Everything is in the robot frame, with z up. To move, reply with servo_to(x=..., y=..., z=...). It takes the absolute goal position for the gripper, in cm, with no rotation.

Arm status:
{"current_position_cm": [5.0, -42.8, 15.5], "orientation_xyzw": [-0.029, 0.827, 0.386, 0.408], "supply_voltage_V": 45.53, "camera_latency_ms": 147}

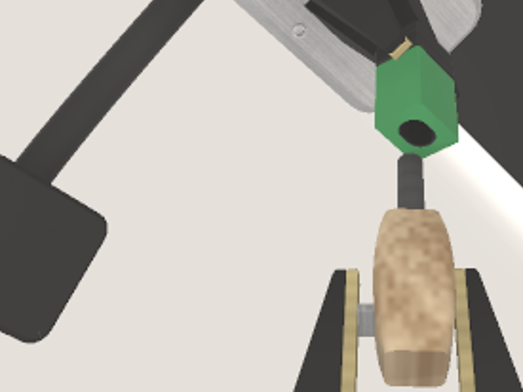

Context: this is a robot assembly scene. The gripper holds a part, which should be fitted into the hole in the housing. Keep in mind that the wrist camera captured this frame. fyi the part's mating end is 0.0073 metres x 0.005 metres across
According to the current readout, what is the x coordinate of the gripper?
5.0
